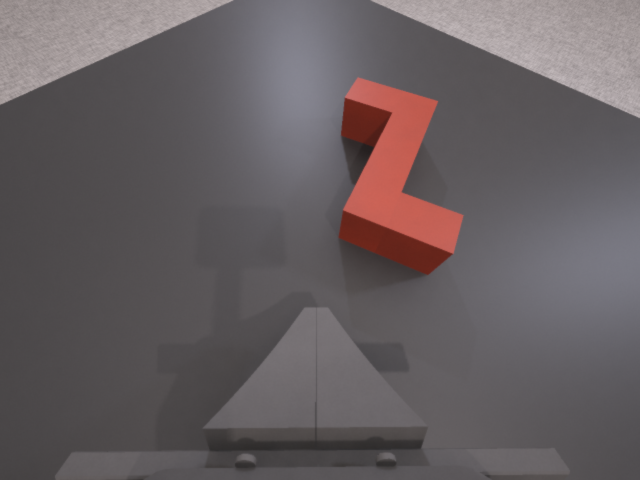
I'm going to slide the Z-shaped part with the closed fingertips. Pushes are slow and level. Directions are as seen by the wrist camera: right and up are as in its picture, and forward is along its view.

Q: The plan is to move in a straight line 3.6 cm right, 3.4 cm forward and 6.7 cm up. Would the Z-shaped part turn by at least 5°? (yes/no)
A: no

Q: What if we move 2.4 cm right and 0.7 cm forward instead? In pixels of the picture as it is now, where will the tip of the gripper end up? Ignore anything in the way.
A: (363, 311)

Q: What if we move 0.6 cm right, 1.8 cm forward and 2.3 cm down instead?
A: (328, 347)

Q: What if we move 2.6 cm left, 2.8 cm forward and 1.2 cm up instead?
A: (272, 280)
